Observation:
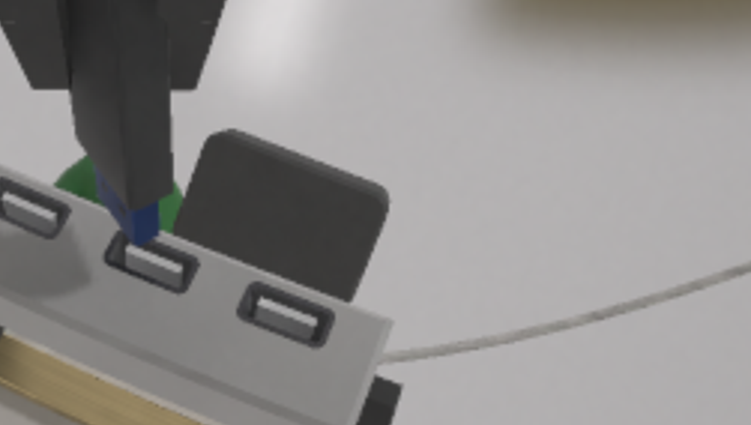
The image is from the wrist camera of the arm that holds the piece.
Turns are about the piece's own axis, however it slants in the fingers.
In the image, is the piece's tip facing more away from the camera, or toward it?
Away
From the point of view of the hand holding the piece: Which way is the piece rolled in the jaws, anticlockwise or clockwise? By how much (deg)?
Anticlockwise, 31°
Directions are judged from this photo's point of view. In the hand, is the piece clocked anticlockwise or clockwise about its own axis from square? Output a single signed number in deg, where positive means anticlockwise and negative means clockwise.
31
